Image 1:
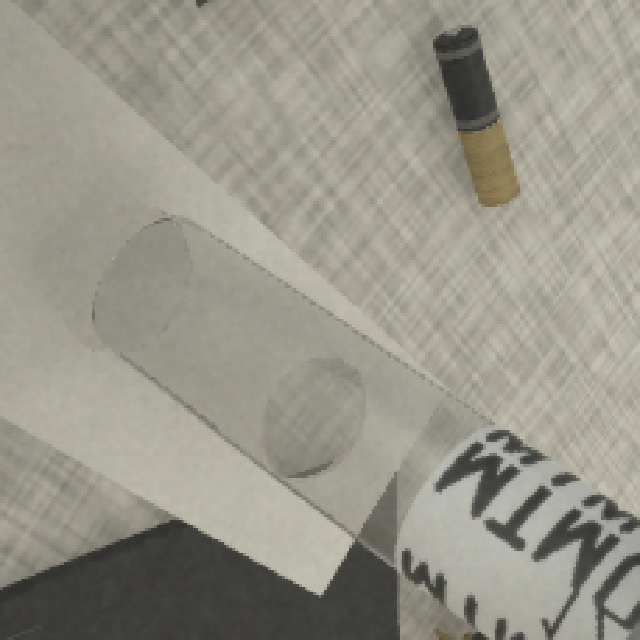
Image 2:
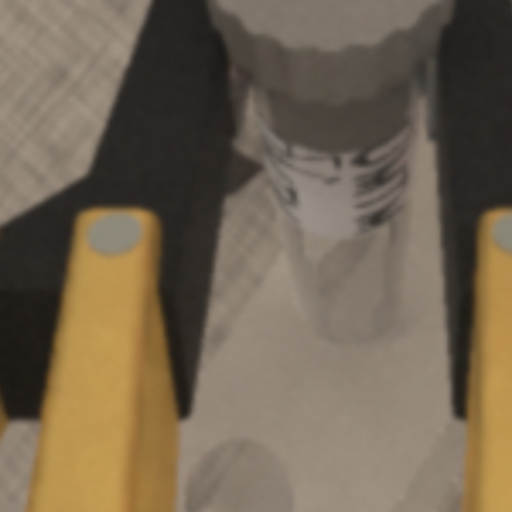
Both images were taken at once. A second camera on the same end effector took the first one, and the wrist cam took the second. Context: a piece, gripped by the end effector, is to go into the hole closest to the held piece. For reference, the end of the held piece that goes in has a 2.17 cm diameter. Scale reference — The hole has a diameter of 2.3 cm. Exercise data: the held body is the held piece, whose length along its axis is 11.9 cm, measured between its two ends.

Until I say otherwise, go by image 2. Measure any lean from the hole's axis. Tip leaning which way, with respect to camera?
Away from the camera.

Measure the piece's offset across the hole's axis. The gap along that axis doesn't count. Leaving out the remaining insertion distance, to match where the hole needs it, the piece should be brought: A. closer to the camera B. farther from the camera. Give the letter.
A

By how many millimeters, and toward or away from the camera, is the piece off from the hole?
1.1 mm away from the camera.

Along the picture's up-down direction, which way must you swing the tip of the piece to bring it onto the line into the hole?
Upward

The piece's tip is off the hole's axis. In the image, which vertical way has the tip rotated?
Down

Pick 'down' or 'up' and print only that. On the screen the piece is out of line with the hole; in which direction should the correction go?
up

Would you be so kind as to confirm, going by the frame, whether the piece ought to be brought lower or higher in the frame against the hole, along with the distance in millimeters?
Higher, 0.9 mm
